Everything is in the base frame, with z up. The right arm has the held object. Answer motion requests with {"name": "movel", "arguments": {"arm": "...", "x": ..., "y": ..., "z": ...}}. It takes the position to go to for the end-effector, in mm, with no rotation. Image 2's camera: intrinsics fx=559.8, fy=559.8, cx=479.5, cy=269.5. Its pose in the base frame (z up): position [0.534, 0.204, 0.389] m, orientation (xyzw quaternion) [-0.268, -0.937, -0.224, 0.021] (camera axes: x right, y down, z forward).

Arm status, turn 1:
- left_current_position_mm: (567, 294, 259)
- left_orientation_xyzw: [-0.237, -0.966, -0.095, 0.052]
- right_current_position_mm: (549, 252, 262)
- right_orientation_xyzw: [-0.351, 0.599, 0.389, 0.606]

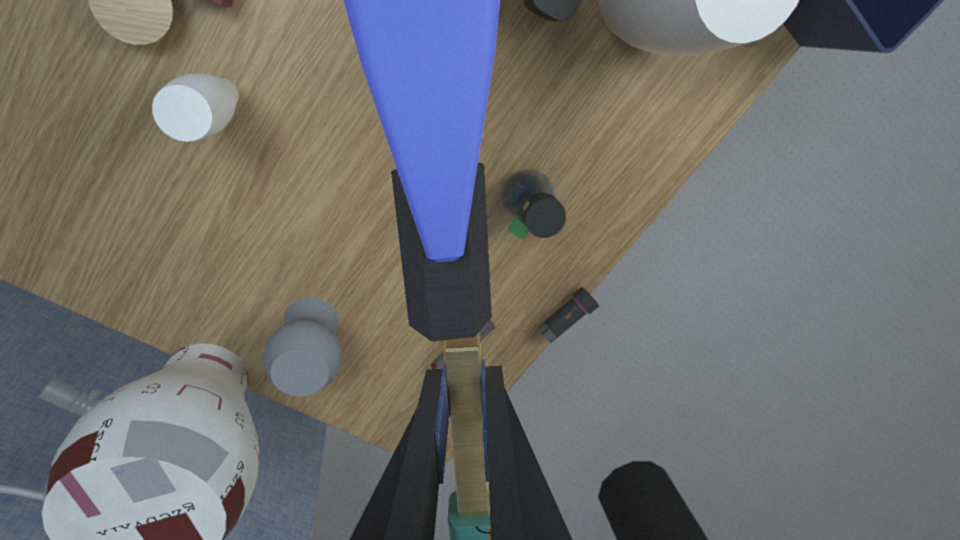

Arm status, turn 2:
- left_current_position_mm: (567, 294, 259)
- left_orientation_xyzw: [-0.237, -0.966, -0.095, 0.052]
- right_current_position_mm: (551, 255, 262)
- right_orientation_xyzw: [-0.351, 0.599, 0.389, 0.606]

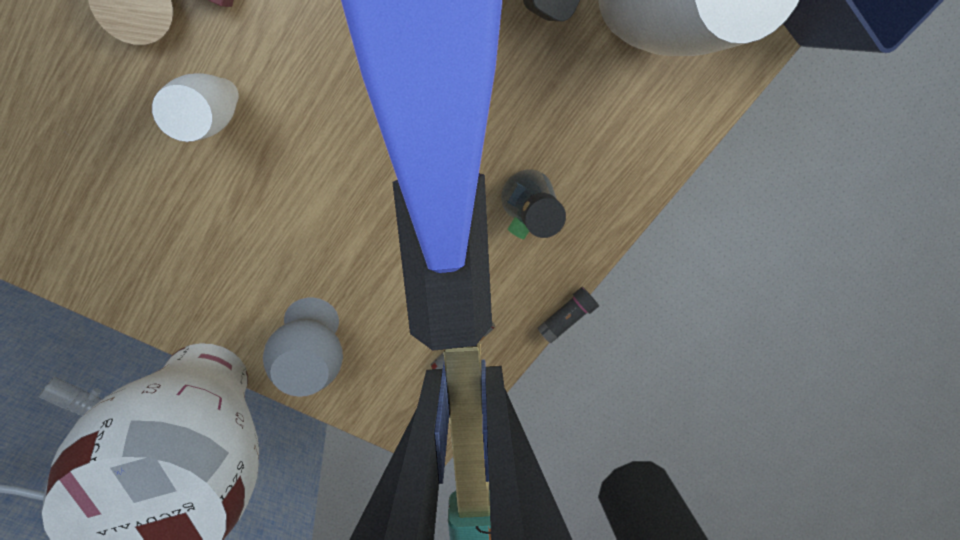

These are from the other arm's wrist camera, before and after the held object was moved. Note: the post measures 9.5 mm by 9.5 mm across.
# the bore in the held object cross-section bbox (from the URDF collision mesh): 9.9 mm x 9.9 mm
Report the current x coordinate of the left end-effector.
567
